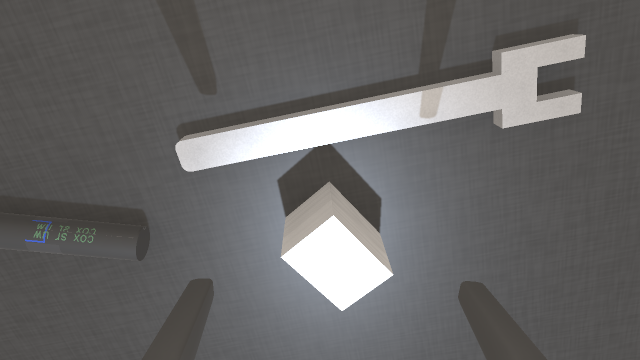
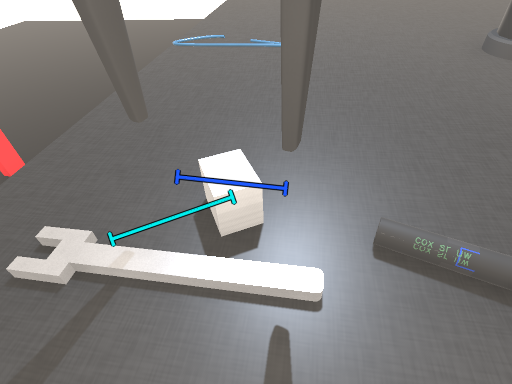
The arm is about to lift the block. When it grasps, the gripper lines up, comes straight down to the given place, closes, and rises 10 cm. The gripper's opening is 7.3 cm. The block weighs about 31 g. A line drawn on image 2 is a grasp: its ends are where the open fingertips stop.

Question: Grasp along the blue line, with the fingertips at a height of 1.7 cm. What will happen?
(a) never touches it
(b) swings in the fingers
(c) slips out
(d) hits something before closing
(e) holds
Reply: e
